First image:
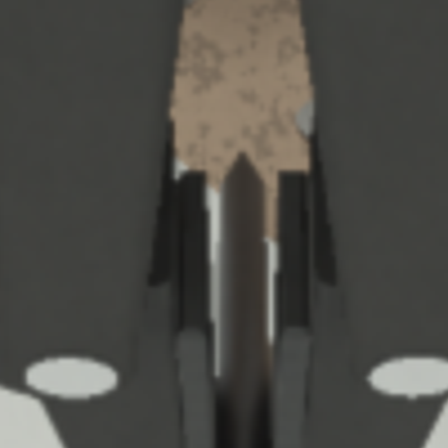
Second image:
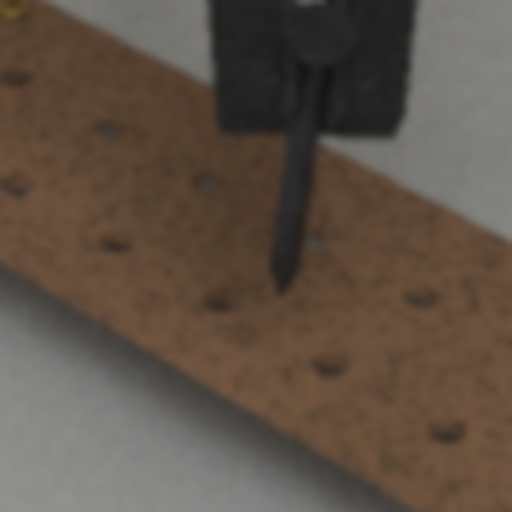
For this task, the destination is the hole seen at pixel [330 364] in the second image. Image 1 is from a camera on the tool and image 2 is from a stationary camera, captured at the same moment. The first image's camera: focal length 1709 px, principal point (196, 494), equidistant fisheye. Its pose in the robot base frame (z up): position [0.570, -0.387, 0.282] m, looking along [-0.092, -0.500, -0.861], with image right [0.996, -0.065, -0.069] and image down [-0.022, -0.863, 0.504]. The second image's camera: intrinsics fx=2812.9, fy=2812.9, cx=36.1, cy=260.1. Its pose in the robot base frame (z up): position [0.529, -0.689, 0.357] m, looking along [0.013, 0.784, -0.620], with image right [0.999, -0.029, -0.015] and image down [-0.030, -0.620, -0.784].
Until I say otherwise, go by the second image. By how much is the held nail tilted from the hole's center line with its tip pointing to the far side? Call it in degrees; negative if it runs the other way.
12
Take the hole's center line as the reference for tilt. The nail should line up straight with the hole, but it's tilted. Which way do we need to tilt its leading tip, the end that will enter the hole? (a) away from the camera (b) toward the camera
b
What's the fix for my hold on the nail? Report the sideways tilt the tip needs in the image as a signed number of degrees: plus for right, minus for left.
4°
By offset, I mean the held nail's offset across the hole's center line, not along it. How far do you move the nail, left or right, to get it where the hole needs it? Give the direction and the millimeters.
6.4 mm right
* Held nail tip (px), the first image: (242, 153)
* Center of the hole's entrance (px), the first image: (320, 122)
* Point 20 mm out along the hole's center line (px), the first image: (319, 201)
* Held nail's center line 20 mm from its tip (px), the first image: (243, 296)
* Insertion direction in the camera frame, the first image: [0.07, -0.50, 0.86]
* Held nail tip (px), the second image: (280, 295)
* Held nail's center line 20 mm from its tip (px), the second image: (296, 185)
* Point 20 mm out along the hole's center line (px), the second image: (338, 232)
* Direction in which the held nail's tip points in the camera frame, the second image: [-0.03, 0.63, 0.78]
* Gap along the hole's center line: 10.2 mm
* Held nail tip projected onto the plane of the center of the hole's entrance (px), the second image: (276, 361)
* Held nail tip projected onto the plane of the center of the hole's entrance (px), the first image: (247, 115)
